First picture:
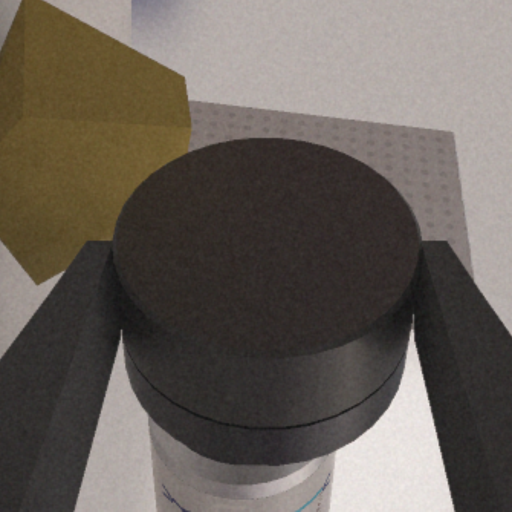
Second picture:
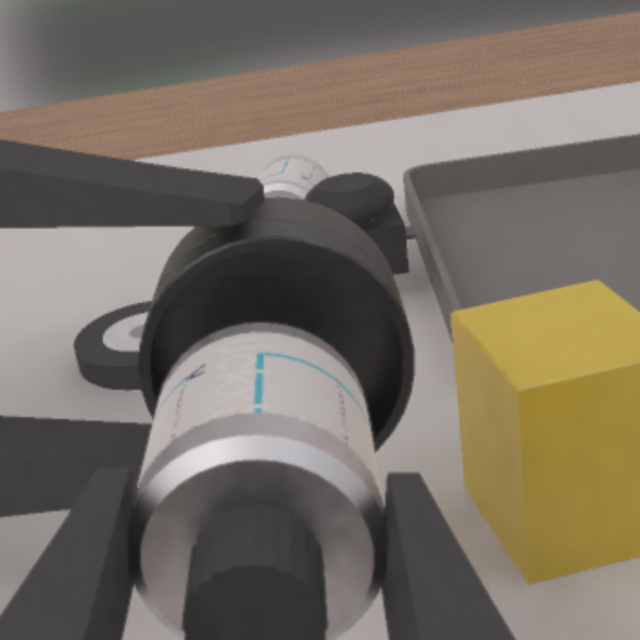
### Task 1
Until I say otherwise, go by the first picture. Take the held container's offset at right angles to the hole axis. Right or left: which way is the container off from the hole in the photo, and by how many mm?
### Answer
Left, 3.2 mm
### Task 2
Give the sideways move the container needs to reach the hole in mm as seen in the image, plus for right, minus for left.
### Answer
+3.2 mm
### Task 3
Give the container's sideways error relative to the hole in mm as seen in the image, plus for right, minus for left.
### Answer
-3.2 mm
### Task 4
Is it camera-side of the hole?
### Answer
Yes.
